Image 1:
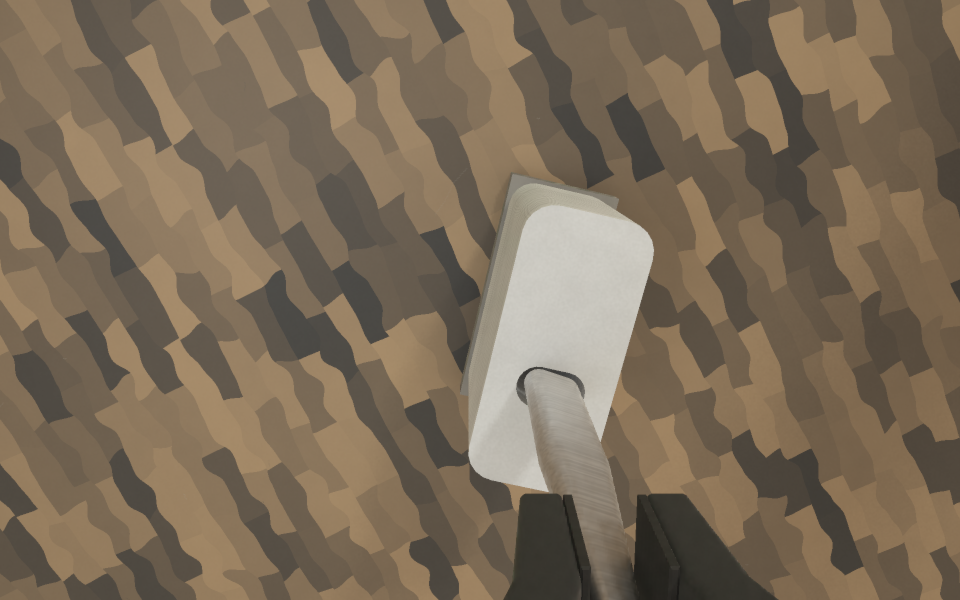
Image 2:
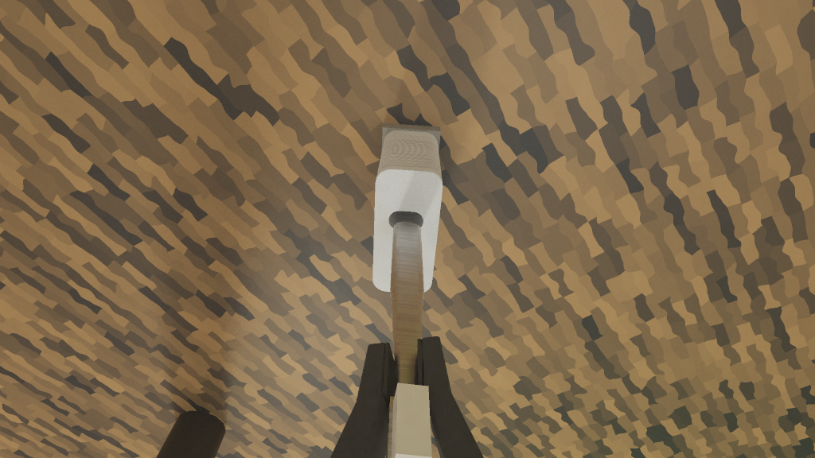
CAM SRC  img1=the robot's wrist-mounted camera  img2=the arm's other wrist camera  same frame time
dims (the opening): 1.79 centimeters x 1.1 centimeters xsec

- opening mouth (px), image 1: (550, 390)
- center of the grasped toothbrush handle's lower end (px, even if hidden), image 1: (550, 382)
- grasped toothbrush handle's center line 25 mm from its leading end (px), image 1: (559, 415)
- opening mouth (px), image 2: (405, 220)
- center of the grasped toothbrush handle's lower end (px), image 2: (407, 225)
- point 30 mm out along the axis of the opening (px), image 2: (404, 252)
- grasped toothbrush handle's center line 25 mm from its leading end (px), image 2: (407, 252)
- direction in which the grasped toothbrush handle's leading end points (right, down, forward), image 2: [0.00, -0.52, 0.85]
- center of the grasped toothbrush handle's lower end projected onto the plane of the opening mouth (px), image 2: (407, 224)
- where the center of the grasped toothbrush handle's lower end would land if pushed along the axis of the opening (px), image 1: (549, 381)
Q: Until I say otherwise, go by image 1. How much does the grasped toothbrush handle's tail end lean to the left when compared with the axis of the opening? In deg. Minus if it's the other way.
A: 0
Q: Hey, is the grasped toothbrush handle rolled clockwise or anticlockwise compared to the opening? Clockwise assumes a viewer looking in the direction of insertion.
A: clockwise
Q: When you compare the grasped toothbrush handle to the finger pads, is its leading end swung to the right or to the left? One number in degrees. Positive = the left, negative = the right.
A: 0
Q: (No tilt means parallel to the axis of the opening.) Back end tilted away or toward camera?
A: toward
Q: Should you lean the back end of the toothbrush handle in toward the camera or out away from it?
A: away
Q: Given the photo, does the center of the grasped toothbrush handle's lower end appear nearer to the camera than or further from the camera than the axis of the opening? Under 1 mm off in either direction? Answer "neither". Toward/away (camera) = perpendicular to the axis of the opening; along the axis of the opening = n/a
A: nearer
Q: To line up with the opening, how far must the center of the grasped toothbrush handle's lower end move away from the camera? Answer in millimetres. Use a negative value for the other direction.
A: 2.2
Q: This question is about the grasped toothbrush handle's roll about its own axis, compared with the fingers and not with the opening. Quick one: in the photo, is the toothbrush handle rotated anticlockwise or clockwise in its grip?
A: It's rotated clockwise in its grip.
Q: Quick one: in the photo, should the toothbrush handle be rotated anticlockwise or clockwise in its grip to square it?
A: It should be rotated anticlockwise in its grip.
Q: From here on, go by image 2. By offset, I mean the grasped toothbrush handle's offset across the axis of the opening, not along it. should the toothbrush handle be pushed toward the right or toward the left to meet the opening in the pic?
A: toward the left
